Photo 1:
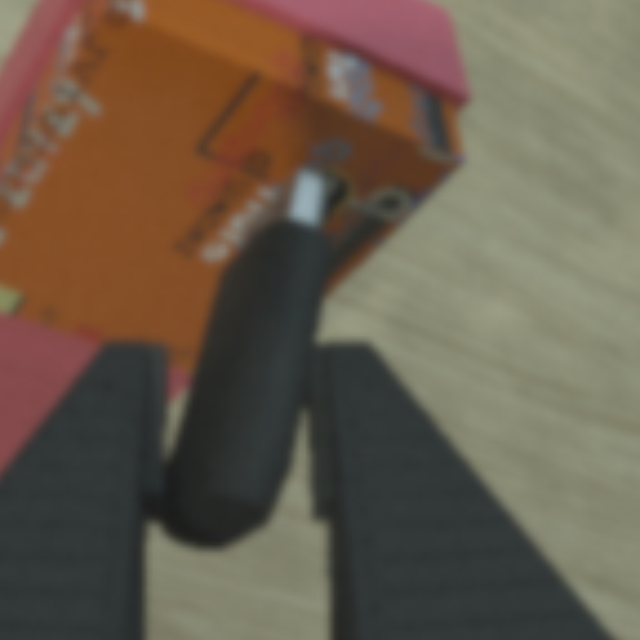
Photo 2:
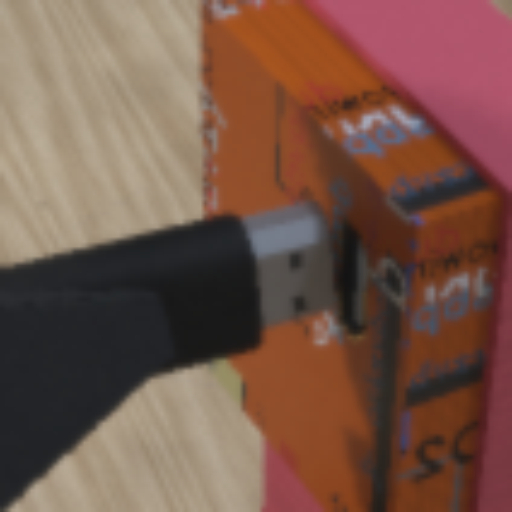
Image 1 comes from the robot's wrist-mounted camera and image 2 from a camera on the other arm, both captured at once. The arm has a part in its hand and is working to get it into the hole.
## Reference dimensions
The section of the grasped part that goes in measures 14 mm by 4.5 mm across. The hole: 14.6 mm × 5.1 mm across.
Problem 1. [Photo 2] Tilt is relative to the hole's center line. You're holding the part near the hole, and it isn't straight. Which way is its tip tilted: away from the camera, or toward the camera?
toward
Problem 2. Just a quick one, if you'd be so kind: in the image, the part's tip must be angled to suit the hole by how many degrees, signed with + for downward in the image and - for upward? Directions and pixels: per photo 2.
-4°
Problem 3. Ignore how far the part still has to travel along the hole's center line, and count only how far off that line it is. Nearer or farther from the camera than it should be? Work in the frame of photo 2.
farther
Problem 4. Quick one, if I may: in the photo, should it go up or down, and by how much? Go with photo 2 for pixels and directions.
Down, 3.4 mm
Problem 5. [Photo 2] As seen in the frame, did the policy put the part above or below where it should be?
Above
